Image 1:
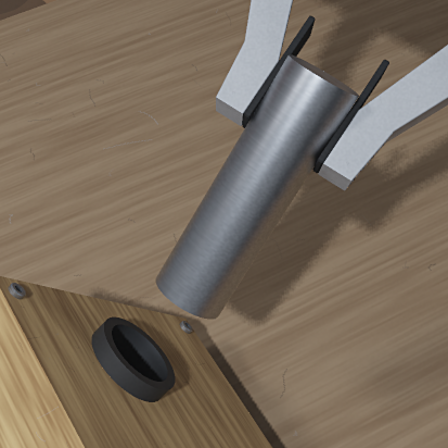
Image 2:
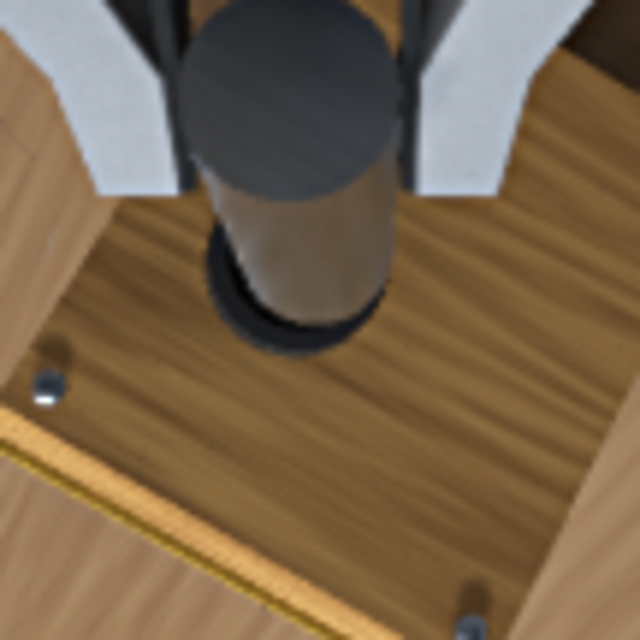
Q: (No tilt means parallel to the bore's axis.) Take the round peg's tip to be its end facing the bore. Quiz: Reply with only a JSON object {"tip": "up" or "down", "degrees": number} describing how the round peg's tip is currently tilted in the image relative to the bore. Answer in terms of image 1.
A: {"tip": "down", "degrees": 12}

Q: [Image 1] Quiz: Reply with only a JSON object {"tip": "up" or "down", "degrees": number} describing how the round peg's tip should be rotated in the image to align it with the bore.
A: {"tip": "up", "degrees": 12}

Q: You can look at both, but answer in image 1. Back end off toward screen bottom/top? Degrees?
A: Toward screen top, 12°

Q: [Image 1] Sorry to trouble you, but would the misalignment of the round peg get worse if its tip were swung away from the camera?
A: Yes

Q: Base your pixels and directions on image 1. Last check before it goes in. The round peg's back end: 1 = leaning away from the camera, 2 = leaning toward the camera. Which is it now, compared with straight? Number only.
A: 2

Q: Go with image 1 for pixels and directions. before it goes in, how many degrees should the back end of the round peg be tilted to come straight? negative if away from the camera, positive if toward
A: -3°

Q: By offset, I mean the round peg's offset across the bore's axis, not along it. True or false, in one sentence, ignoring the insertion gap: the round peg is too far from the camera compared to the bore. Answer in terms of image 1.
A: False, it is not too far from the camera.

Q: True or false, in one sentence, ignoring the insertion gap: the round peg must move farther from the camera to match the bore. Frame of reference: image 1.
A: True, it must move farther from the camera.

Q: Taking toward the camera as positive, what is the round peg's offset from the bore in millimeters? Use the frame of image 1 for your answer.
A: 4 mm
